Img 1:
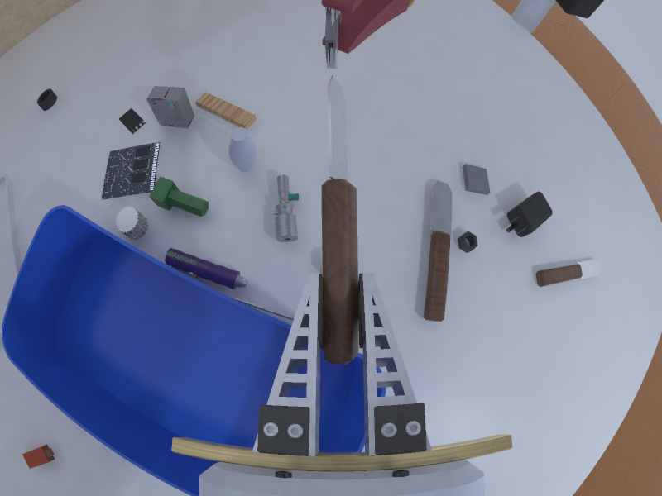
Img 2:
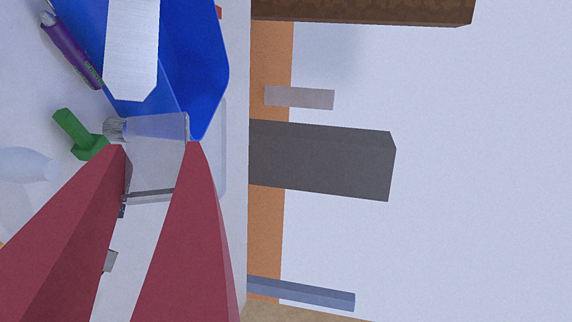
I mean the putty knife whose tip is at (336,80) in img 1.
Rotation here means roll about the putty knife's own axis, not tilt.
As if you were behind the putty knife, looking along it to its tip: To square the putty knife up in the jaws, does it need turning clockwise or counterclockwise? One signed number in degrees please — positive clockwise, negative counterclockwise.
20
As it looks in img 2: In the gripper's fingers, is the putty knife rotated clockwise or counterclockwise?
clockwise
